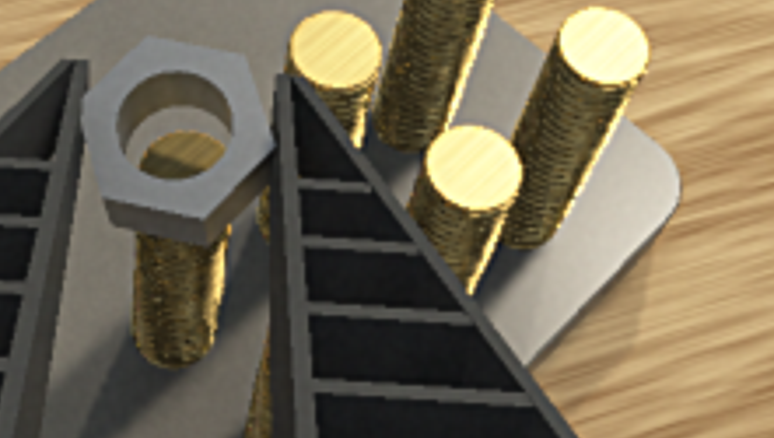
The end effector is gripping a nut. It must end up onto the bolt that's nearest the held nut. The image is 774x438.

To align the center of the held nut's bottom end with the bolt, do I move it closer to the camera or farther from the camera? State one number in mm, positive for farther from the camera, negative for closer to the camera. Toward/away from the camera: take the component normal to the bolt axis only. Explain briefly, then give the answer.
Leading end at [180, 157], bolt at [187, 173]
Gap along the axis ≈ 3.2 mm
Pushed straight on, it lands at [179, 171]
Its miss has a component of 1.1 px farther from the camera
Scale that way ≈ 7.67 px/mm
Offset = 1.1 / 7.67 = 0.1 mm
Answer: -0.1
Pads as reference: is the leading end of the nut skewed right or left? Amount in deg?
right, 5 deg
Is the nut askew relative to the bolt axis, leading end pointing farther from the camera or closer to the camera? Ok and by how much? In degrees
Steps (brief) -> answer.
Leading end at [180, 157]
10 mm back along its center line: [174, 125]
If it were straight, that would be at [184, 113]
The difference has a component of 12.2 px closer to the camera
At about 8.02 px/mm, that's 12.2 / 8.02 = 1.5 mm
Its tail end leans asin(1.5 / 10) = 9° that way, so its leading end points farther from the camera
Answer: farther, 9 deg
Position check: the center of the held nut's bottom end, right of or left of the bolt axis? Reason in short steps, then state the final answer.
Leading end at [180, 157], bolt at [187, 173]
Gap along the axis ≈ 3.2 mm
Pushed straight on, it lands at [179, 171]
Its miss has a component of 8.2 px left
Scale that way ≈ 8.68 px/mm
Offset = 8.2 / 8.68 = 0.9 mm
Answer: left
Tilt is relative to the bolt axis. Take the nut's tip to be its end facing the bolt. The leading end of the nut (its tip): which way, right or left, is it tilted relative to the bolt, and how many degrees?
Right, 5°
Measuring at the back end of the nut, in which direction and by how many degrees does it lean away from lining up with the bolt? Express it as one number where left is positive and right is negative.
+5°
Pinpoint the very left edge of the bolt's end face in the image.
[138, 168]
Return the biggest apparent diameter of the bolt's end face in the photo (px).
100 px
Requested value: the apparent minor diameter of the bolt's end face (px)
88 px
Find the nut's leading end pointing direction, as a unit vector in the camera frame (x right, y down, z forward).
[0.04, 0.41, 0.91]
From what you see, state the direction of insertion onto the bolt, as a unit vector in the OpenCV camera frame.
[-0.06, 0.54, 0.84]
